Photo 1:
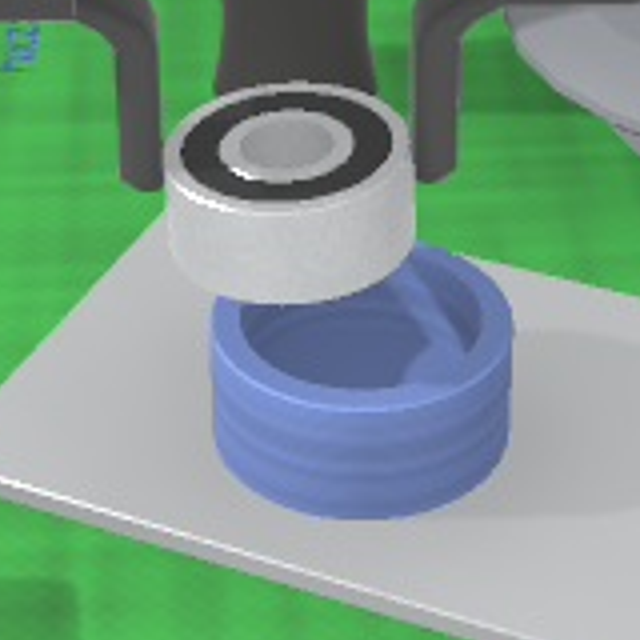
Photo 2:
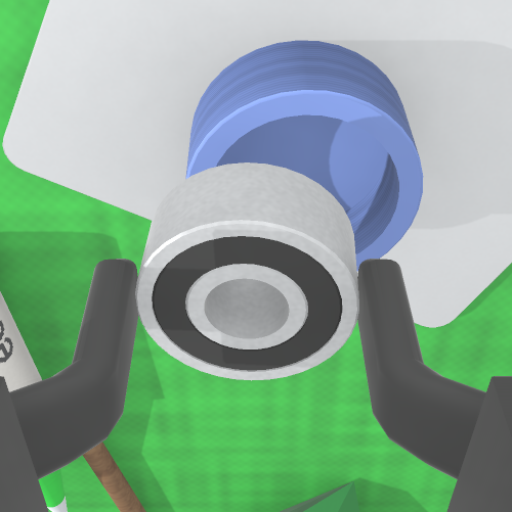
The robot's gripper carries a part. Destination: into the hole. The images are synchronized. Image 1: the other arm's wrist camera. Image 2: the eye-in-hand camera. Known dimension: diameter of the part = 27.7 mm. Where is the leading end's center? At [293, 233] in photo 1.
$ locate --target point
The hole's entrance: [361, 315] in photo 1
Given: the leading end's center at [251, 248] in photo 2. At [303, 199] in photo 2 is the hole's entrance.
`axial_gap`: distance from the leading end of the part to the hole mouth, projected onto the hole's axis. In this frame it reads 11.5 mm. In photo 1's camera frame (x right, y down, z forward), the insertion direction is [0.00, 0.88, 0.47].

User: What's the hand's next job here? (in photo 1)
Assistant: Tilt the part's back end 3° right, pivoting on its leading end. Shift the part 7.7 mm right. Then push it straight in.
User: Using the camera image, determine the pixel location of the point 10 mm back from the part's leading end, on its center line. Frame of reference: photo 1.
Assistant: [287, 157]
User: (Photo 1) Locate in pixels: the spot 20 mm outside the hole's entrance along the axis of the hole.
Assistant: [362, 167]
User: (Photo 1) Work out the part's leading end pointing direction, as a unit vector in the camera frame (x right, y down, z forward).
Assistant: [0.06, 0.88, 0.47]
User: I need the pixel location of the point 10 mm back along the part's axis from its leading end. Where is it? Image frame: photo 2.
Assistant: [247, 300]
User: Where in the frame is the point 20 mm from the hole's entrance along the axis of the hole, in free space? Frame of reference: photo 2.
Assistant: [312, 292]
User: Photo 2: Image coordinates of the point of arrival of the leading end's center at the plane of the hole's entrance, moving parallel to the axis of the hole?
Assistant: [251, 198]
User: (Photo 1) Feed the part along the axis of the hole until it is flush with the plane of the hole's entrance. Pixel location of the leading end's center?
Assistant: [294, 317]
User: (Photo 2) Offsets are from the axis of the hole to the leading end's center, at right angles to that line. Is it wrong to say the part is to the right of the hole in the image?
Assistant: Yes
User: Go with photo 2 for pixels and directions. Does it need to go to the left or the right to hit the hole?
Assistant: right
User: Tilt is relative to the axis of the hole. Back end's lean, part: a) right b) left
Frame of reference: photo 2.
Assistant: b
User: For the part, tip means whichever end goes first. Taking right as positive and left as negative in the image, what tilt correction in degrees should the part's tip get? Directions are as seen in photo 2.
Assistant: -3°
